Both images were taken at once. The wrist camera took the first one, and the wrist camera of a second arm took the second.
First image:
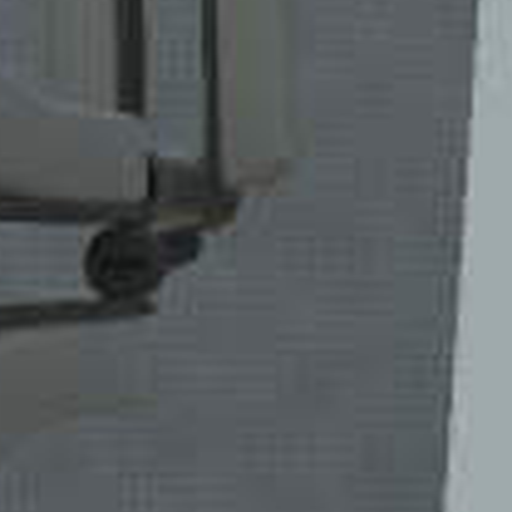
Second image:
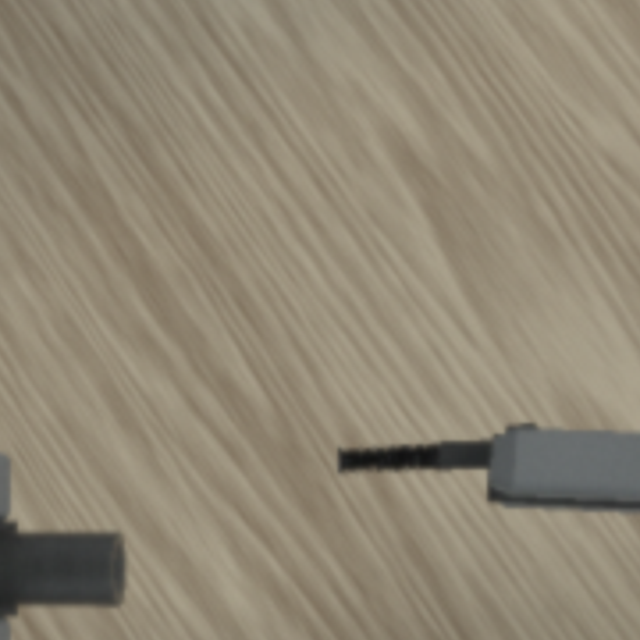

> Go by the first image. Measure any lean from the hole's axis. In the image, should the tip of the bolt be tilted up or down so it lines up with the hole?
down
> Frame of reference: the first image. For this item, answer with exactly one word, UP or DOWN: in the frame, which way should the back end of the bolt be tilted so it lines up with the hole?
UP
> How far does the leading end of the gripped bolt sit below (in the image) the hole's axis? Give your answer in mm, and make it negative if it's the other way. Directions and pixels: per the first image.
5
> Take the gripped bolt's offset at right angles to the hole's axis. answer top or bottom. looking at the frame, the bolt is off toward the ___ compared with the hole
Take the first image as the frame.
bottom
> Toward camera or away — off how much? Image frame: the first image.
12 mm toward the camera.
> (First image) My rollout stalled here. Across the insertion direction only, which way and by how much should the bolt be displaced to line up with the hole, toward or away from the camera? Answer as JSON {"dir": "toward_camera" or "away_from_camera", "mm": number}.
{"dir": "away_from_camera", "mm": 12}
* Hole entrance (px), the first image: (133, 186)
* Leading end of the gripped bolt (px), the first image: (186, 243)
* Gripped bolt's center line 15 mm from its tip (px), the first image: (137, 259)
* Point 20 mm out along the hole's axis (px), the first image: (58, 179)
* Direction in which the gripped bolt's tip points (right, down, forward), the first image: [0.23, -0.11, 0.97]
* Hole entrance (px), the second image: (119, 569)
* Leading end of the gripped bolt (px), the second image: (338, 461)
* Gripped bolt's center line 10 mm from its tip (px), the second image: (438, 456)
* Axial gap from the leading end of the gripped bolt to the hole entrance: 21 mm
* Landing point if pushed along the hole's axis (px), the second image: (130, 462)
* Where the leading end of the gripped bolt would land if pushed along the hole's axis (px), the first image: (254, 245)
